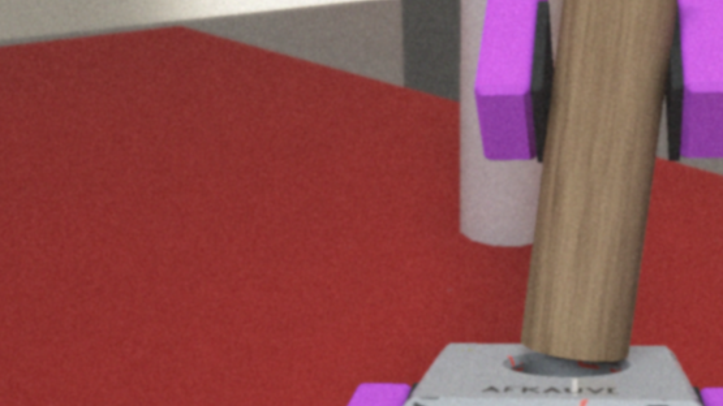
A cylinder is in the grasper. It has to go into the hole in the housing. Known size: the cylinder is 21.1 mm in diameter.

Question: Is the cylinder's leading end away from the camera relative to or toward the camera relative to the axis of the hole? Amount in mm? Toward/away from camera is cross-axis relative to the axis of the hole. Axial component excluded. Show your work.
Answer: Tip at [574, 348], hole at [566, 363]
Gap along the axis ≈ 2.1 mm
Pushed straight in, it lands at [574, 358]
Its miss has a component of 4.9 px away from the camera
Scale that way ≈ 1.04 px/mm
Offset = 4.9 / 1.04 = 4.7 mm
Final answer: away, 4.7 mm

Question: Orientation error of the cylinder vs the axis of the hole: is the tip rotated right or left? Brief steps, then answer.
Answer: Tip at [574, 348]
50 mm back along its center line: [608, 87]
If it were straight, that would be at [579, 85]
The difference has a component of 29.9 px right
At about 5.35 px/mm, that's 29.9 / 5.35 = 5.6 mm
Its tail end leans asin(5.6 / 50) = 6° that way, so its tip points left
Final answer: left

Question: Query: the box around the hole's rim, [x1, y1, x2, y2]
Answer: [510, 352, 623, 375]

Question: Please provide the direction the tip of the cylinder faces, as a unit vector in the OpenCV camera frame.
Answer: [-0.13, 0.98, 0.14]

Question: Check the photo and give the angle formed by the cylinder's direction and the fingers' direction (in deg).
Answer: 48°

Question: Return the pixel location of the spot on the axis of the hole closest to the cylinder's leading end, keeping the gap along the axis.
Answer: [566, 352]

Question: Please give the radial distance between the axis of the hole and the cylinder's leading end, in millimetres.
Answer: 4.9 mm
